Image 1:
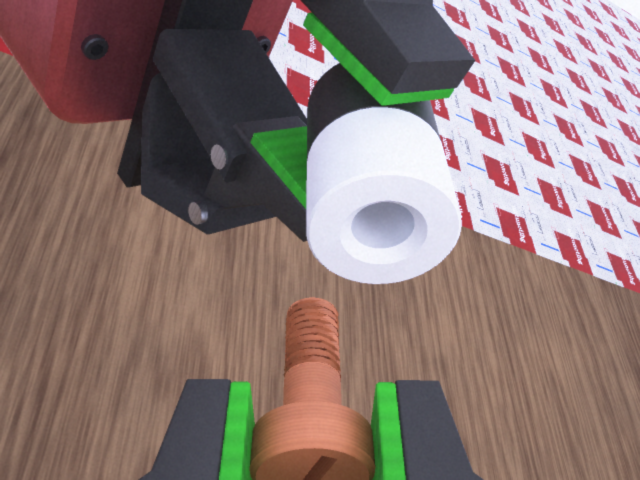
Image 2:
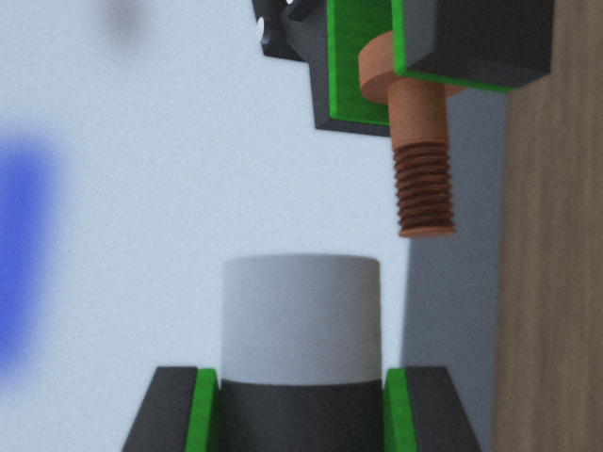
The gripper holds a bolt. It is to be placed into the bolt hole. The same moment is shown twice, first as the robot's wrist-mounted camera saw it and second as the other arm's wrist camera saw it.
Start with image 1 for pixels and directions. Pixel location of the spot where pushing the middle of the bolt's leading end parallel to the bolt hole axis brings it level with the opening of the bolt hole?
[312, 298]
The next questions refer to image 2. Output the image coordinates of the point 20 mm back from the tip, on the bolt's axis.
[416, 91]
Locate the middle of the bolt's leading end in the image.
[426, 235]
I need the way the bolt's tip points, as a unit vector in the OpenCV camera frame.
[0.05, 0.99, -0.13]
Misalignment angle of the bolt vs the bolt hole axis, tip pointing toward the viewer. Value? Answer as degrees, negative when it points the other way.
-2
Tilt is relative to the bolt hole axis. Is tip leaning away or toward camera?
away
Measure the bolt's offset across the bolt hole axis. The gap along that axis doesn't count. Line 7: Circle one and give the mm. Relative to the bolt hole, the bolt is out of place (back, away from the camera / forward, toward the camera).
Forward, toward the camera, 2 mm
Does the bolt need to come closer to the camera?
No.
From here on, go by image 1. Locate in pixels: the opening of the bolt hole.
[383, 233]
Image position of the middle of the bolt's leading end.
[312, 314]
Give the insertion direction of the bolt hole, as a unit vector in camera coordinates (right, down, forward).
[-0.01, -0.69, 0.72]
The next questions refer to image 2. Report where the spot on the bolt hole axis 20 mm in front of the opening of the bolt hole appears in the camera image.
[301, 121]
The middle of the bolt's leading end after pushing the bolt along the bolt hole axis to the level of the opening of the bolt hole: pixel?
[427, 258]
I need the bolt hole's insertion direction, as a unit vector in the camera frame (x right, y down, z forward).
[0.00, 0.99, -0.15]
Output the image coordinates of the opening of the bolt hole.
[301, 260]
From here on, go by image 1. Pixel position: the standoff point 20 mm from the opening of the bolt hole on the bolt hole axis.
[398, 351]
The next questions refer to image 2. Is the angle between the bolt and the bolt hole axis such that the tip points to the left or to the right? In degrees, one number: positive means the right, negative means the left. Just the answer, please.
3
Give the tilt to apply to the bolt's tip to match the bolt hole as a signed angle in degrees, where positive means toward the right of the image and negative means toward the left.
-3°
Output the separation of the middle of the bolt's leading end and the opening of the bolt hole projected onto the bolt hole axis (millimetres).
3 mm
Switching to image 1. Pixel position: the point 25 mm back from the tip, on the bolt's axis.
[312, 468]
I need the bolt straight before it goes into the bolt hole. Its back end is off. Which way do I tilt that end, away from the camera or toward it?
Away from the camera.
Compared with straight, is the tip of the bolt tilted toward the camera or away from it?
The tip is tilted 3° away from the camera.
